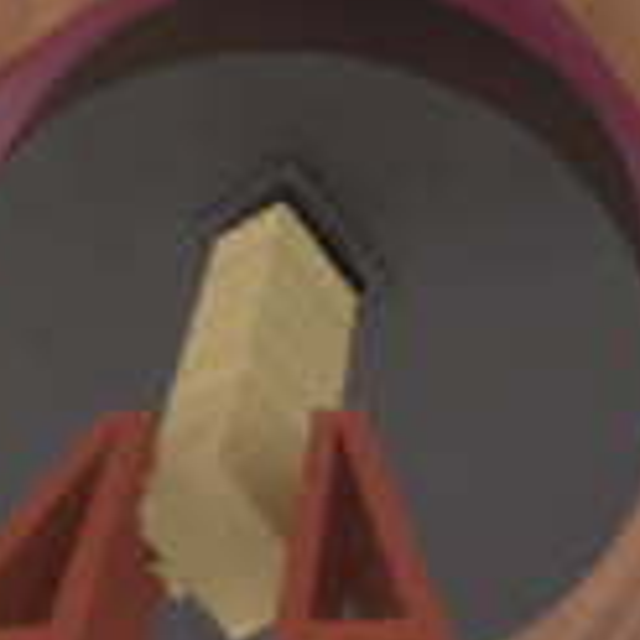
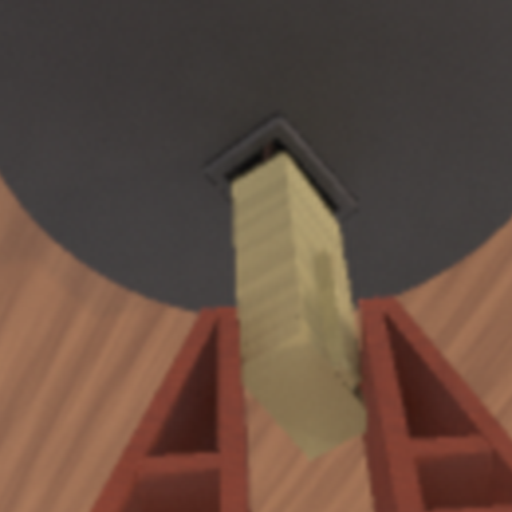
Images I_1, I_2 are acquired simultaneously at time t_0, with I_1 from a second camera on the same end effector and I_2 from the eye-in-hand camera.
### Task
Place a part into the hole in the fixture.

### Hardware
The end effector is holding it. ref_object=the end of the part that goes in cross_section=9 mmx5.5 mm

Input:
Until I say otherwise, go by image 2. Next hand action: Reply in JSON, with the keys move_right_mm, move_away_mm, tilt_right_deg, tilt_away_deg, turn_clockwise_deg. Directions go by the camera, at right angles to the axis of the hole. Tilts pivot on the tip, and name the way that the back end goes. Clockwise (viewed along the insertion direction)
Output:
{"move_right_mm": -0.2, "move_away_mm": -0.3, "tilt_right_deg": 1, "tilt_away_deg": 2, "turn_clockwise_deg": -4}
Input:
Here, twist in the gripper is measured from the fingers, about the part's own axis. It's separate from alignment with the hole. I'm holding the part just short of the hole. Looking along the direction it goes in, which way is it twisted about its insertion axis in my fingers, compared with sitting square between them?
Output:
Counterclockwise
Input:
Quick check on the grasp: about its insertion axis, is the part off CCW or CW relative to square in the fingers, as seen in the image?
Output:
CCW
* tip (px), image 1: (287, 266)
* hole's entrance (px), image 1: (293, 260)
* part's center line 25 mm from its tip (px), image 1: (234, 512)
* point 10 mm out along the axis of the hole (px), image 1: (271, 340)
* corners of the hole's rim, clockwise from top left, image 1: (215, 232), (286, 186), (370, 287), (300, 331)
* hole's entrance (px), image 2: (282, 192)
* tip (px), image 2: (286, 202)
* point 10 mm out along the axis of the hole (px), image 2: (291, 253)
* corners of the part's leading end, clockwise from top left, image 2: (232, 182), (284, 151), (337, 222), (287, 251)
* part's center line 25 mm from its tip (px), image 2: (303, 372)
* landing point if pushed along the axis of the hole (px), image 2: (284, 195)
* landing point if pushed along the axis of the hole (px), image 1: (290, 256)
